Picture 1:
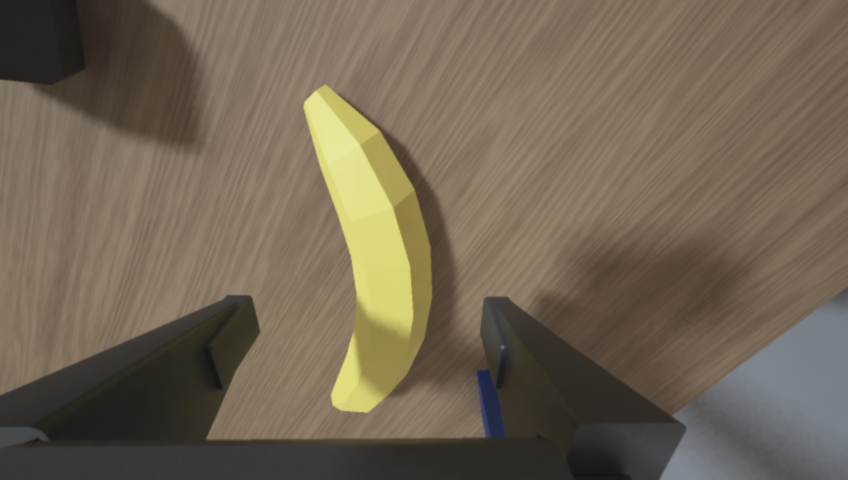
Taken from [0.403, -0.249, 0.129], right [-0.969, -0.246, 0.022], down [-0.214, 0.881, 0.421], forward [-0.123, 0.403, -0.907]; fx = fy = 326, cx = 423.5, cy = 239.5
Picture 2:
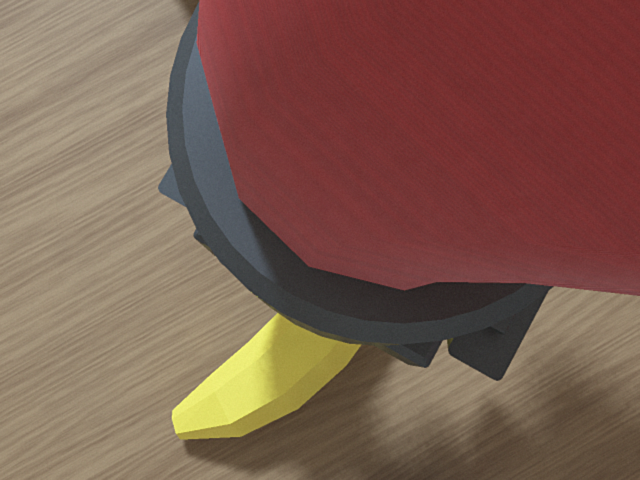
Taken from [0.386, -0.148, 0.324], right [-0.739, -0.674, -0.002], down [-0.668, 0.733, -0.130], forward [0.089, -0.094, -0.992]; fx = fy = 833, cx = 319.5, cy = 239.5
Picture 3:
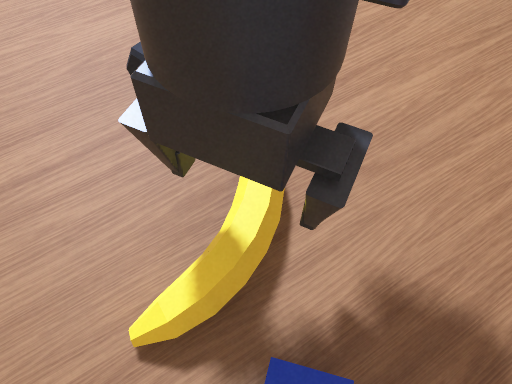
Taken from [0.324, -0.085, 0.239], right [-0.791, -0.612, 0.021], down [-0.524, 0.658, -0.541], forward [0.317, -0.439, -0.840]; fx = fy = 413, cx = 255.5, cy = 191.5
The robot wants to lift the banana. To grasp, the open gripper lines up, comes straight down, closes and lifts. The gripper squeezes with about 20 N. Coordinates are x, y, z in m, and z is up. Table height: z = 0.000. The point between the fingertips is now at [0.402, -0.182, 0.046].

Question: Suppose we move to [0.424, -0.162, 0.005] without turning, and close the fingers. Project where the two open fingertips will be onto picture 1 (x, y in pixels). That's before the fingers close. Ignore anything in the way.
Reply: [243, 283] and [403, 284]

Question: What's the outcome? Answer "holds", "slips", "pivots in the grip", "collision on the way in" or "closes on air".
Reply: collision on the way in
